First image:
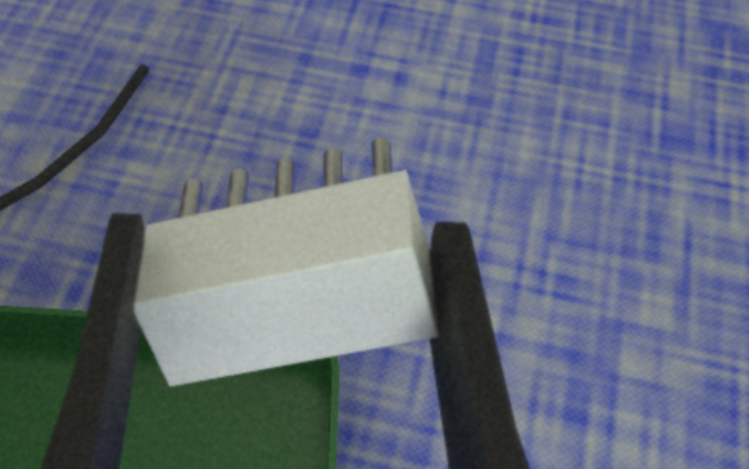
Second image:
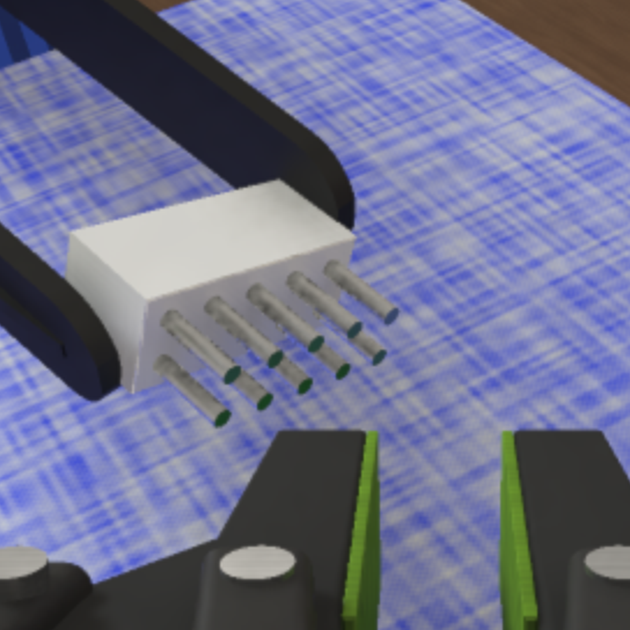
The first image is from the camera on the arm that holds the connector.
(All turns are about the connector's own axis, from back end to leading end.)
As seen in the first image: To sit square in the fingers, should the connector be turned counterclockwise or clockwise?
clockwise
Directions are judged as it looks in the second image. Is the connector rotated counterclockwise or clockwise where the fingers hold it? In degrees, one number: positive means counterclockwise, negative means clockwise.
-18
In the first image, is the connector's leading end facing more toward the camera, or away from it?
away
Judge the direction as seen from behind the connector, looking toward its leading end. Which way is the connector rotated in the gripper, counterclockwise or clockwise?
counterclockwise
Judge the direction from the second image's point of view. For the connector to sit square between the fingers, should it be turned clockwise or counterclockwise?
counterclockwise
